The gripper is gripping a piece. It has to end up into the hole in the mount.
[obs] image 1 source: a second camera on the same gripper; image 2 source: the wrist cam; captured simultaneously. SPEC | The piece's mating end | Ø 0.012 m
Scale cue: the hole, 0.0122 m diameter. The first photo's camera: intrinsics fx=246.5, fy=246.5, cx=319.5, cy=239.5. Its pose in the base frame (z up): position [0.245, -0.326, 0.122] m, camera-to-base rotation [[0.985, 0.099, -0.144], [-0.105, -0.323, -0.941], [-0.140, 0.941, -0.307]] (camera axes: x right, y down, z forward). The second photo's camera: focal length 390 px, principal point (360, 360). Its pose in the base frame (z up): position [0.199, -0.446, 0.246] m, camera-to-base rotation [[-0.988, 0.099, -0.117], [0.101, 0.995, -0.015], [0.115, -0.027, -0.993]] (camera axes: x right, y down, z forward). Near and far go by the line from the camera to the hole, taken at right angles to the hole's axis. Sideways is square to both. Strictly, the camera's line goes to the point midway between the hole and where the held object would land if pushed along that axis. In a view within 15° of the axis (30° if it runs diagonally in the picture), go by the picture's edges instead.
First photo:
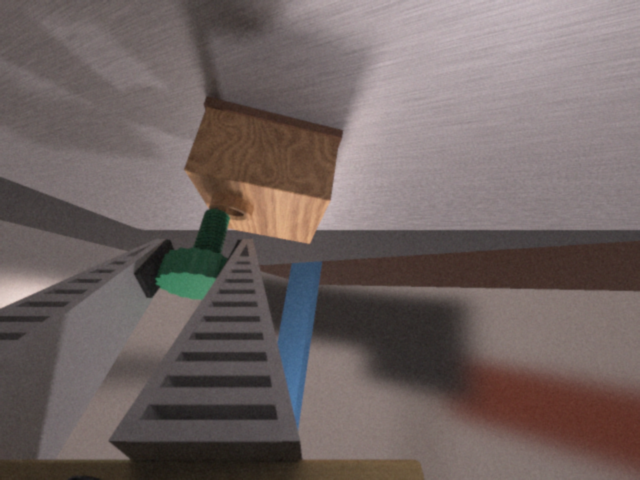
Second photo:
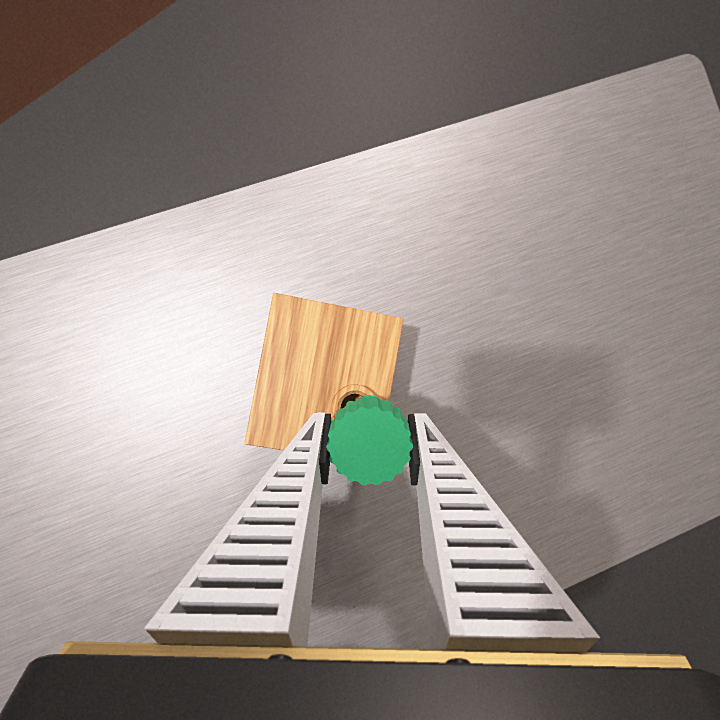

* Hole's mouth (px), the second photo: (355, 408)
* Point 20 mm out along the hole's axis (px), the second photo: (360, 413)
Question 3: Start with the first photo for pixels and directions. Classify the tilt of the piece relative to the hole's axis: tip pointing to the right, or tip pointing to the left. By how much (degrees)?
0.4° left
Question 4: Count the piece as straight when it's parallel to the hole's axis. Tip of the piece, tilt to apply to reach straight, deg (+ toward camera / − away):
17.3°
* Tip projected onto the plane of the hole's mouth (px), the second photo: (369, 407)
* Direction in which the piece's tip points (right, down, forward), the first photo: [0.00, -0.83, 0.55]
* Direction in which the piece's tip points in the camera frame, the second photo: [0.03, -0.24, 0.97]
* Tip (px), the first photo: (217, 216)
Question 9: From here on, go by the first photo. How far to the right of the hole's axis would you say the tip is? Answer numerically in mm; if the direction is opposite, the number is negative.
-5.3
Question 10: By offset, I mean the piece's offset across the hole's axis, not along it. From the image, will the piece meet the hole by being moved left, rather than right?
No
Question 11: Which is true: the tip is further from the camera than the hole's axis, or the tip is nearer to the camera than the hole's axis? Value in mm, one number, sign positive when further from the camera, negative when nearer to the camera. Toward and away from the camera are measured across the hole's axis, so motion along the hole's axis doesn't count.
2.9
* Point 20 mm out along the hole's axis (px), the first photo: (219, 254)
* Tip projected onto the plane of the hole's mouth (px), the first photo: (218, 212)
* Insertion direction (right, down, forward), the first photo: [0.14, -0.94, 0.31]
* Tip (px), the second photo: (369, 407)
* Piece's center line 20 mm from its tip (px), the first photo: (207, 251)
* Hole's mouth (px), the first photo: (230, 214)
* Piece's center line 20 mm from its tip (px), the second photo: (369, 426)
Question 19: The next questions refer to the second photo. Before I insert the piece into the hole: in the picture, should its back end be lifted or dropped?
Lifted
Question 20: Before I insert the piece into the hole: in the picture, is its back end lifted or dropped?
Dropped
